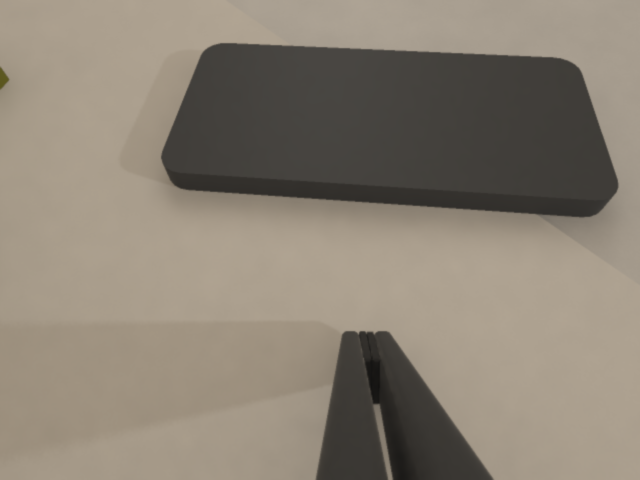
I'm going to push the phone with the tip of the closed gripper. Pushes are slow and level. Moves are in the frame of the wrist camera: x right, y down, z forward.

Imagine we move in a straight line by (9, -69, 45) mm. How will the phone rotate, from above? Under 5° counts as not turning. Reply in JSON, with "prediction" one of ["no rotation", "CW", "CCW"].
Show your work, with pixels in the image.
The push goes from (365, 350) to (378, 140).
In the image, it goes mostly up.
The center of mass is at (382, 119).
The push's line passes through the center of mass.
Pushing up, through the center of mass, slides it with almost no turn.
Answer: {"prediction": "no rotation"}

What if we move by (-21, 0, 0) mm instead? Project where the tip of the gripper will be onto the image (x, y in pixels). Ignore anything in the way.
(292, 350)

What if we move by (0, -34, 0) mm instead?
(365, 229)

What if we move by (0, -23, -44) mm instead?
(390, 286)
